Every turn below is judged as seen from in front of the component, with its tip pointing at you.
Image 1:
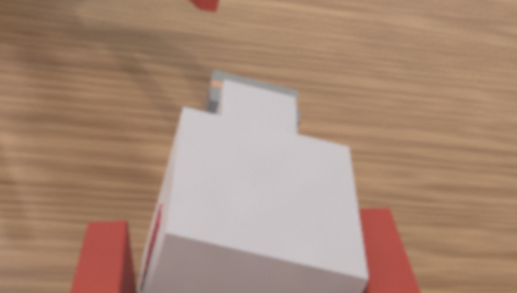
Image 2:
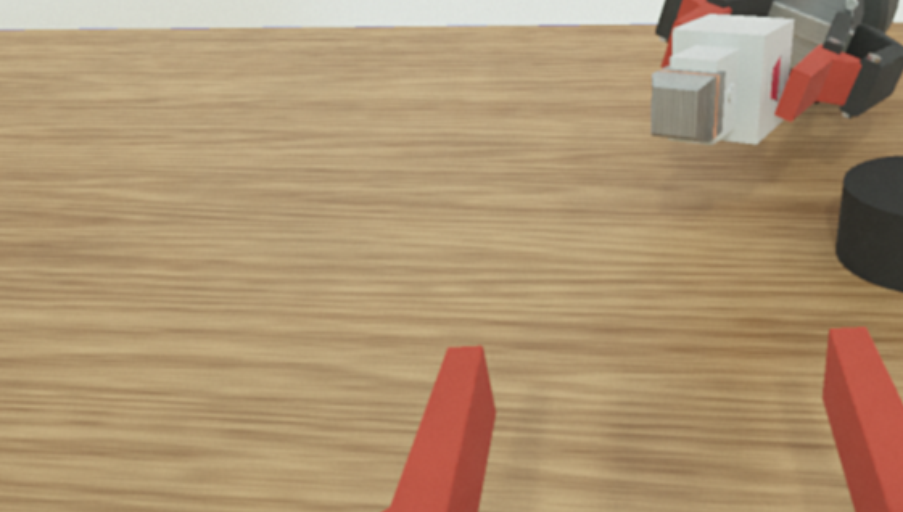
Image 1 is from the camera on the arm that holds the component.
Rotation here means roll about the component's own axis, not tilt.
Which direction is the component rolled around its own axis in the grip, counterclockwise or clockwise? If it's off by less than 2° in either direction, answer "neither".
Counterclockwise
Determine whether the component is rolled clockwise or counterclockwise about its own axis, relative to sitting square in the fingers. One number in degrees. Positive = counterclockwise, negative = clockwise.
17.5
